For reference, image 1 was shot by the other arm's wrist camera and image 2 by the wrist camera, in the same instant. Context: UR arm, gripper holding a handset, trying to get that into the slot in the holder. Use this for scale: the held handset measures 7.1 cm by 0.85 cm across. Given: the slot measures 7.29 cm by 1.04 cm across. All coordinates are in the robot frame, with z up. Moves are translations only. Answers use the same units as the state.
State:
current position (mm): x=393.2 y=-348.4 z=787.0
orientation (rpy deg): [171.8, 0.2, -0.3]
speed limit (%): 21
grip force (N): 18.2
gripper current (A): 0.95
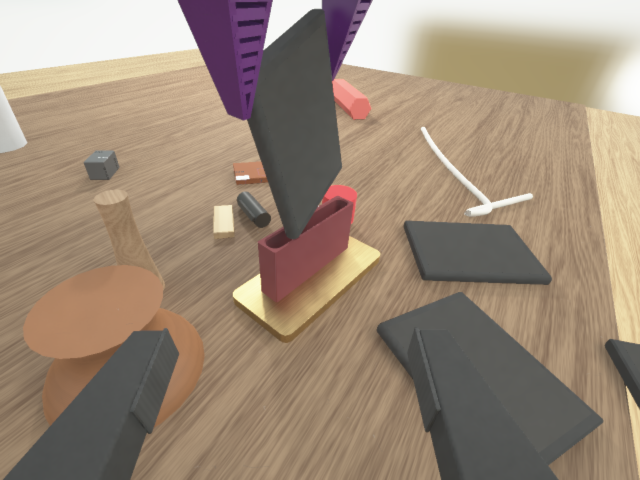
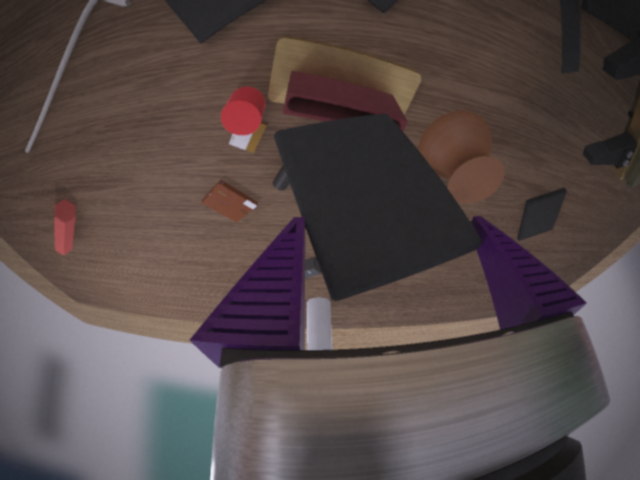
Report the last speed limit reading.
21%
